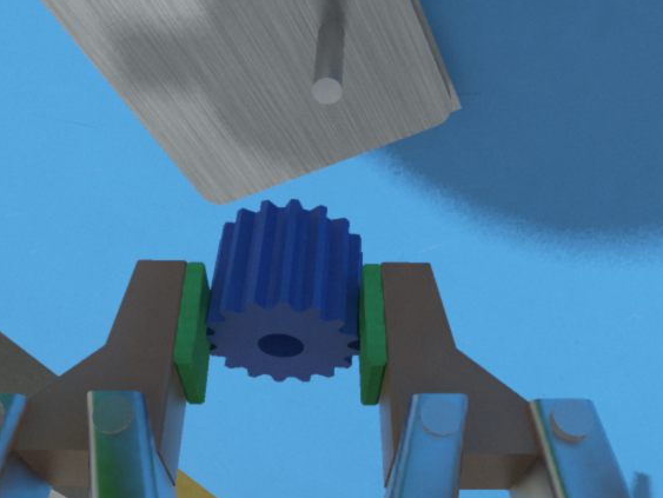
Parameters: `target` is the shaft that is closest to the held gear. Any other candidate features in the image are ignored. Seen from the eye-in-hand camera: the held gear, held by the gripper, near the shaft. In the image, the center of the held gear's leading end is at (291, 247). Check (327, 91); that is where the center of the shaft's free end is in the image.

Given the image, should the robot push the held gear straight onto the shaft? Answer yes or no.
No. Tilt the held gear's back end 6 degrees nearer to the camera, pivoting on its leading end. Shift the held gear 3.6 mm to the right and 5.8 mm nearer to the camera. Then push it straight on.

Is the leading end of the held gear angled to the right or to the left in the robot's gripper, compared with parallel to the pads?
right
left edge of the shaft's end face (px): (312, 89)
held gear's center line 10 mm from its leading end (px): (285, 299)
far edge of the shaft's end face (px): (325, 104)
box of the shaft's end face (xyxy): [312, 77, 342, 104]
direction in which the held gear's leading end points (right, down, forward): [0.07, -0.81, 0.58]
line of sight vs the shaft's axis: 32 degrees
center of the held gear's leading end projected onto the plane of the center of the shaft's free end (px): (305, 115)
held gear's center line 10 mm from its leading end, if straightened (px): (286, 295)
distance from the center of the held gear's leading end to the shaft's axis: 6.8 mm
